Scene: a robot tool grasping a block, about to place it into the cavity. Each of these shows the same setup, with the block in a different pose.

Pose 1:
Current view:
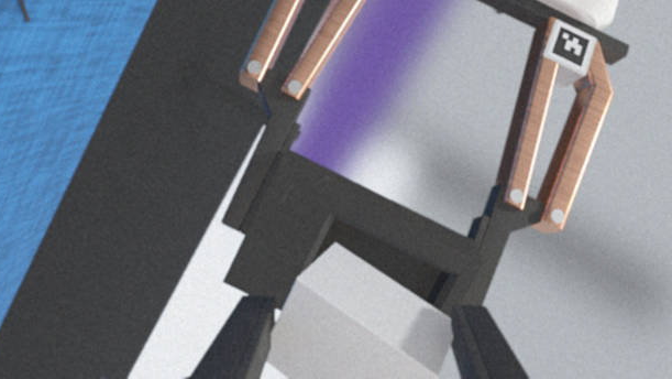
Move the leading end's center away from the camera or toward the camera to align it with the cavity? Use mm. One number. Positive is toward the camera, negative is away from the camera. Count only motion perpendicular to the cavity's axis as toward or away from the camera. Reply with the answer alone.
-2.3
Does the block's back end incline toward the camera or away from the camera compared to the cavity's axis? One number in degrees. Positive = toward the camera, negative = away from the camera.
1
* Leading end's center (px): [376, 317]

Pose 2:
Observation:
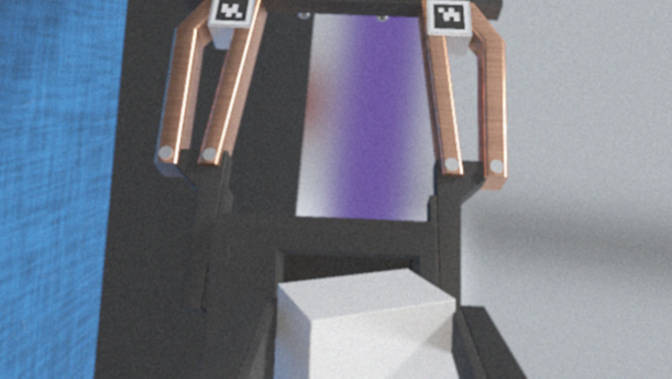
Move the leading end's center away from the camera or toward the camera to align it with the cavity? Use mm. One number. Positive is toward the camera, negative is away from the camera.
-2.4
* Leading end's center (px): [343, 320]

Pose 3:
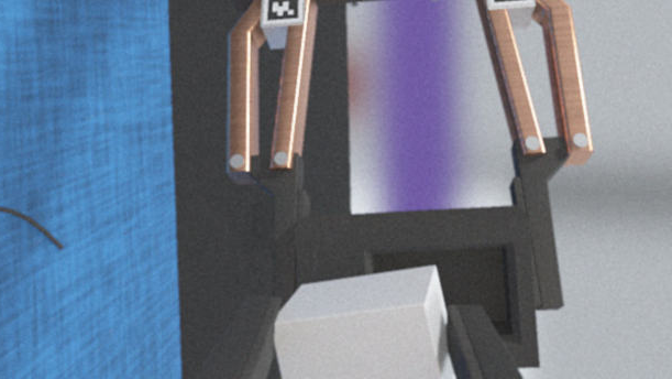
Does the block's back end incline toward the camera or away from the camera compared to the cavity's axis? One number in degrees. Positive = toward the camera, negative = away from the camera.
0
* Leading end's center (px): [376, 318]

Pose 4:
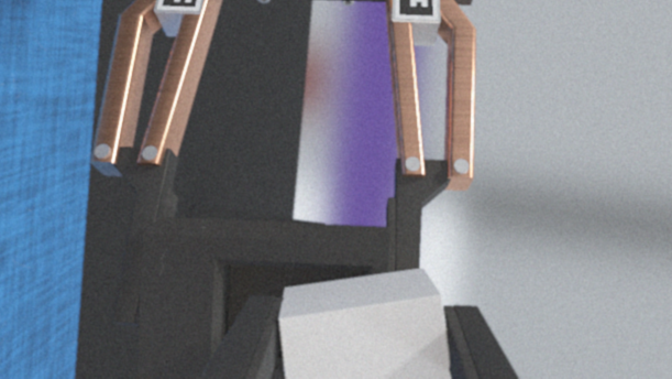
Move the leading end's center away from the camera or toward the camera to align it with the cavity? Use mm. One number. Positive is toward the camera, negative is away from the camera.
-3.2
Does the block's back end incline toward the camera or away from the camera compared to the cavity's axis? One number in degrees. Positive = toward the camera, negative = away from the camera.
6
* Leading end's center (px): [360, 322]

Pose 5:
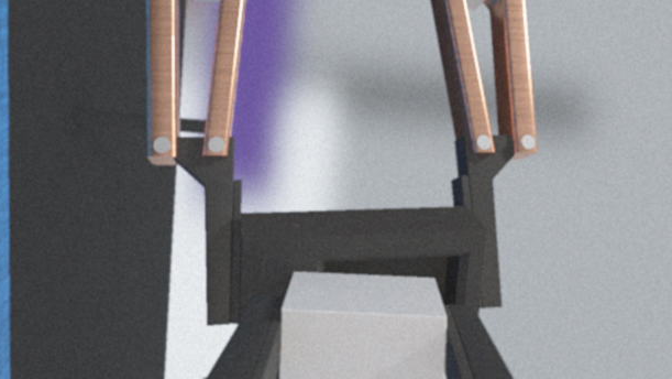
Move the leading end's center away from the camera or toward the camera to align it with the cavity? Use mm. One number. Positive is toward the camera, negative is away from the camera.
-3.6
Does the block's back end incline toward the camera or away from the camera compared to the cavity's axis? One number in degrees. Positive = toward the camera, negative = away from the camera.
14
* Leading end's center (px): [362, 318]

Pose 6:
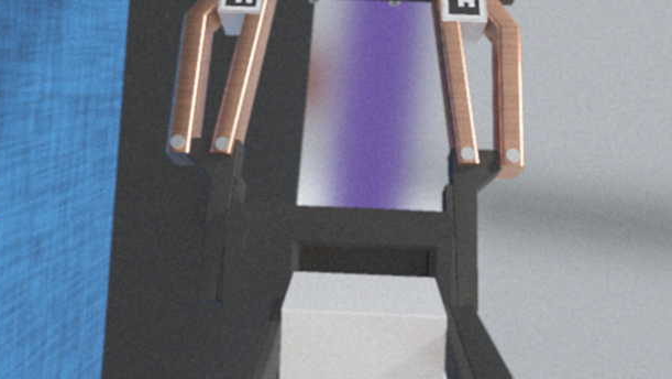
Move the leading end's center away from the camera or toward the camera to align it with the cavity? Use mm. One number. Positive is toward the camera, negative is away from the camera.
0.0
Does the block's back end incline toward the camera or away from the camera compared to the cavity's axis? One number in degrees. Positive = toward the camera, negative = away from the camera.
0
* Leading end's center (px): [362, 318]

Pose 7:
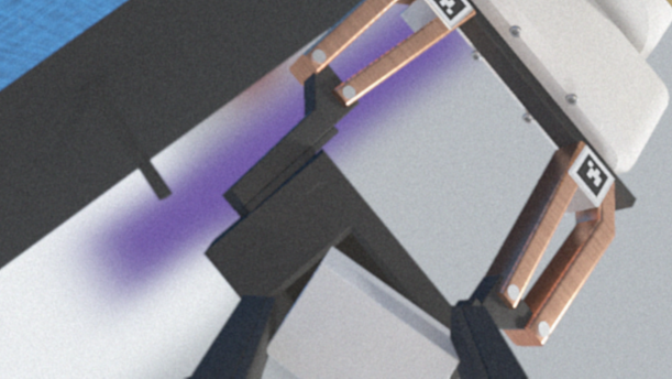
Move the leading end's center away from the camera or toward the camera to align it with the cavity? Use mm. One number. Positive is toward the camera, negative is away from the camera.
-0.4
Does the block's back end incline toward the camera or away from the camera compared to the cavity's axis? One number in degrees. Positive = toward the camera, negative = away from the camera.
6
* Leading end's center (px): [365, 325]

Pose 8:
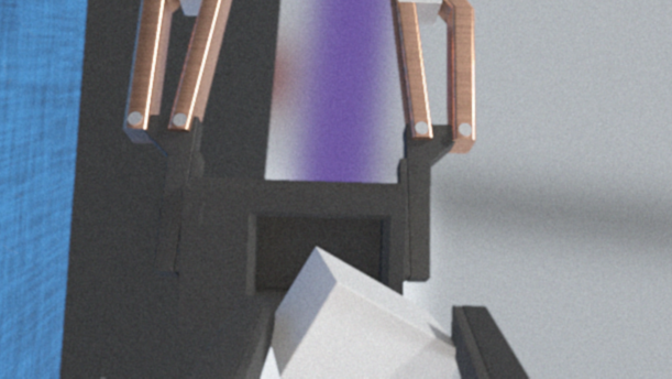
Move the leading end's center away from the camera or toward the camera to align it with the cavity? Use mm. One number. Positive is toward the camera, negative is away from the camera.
7.2
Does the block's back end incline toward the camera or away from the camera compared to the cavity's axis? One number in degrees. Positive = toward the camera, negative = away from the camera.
-1
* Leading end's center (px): [349, 318]
